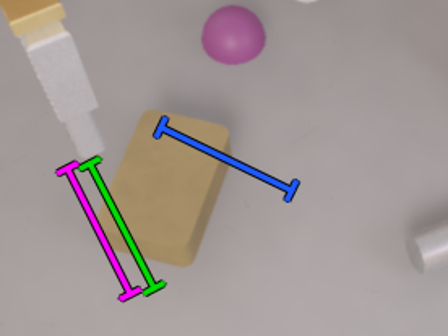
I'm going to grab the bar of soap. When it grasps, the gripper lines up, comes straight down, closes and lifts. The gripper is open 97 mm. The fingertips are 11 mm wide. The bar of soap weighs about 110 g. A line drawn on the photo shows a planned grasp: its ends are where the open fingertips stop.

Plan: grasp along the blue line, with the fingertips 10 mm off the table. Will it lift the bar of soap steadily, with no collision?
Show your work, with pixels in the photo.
Open fingertips: (160, 127) and (291, 190)
Way in: a finger hits the bar of soap at (157, 110).
Answer: No
